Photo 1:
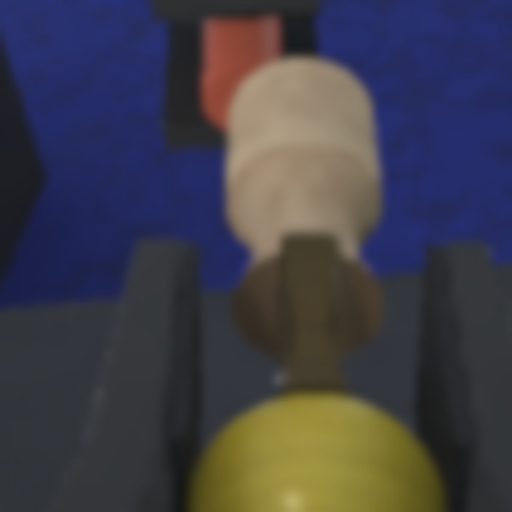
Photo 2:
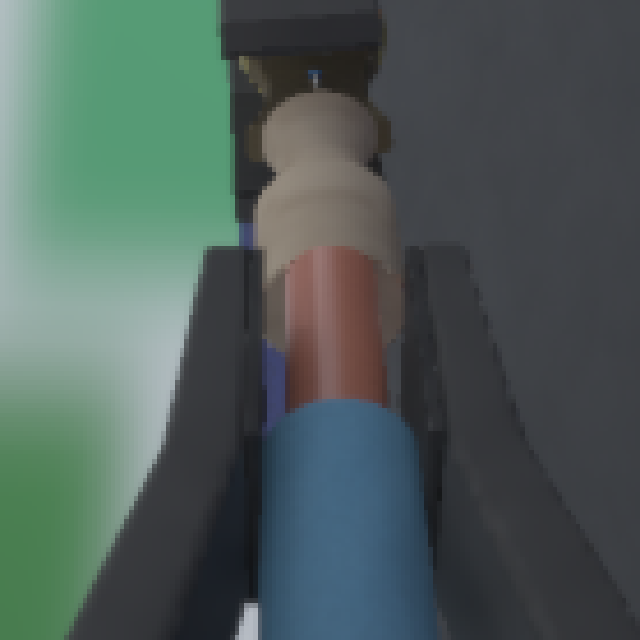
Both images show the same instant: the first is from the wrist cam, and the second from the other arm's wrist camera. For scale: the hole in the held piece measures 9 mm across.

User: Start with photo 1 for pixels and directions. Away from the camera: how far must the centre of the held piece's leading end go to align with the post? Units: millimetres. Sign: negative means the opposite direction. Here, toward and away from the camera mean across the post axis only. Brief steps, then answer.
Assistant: Photo 1: leading end at [300, 116], post at [243, 101]
Photo 2: leading end at [333, 311], post at [331, 281]
Let g be the gap along the axis, d the offset away from photo 1's camera, and s the offset to the right in photo 1
s ≈ 6.1 mm
In photo 1 it looks 1.6 mm out along the axis: 0.61 g + 0.79 d - 0.03 s = 1.6
In photo 2 it looks 0.0 mm across the axis (right is positive): 1.0 d - 0.04 s = 0.0
Solving: g = 2.6 mm, d = 0.2 mm
So: -0.2
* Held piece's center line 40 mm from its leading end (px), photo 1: [312, 423]
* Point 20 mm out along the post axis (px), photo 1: [244, 232]
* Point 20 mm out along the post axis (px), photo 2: [325, 152]
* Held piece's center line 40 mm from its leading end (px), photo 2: [314, 77]
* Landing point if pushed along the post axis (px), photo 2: [333, 330]
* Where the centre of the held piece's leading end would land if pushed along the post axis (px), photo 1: [299, 101]
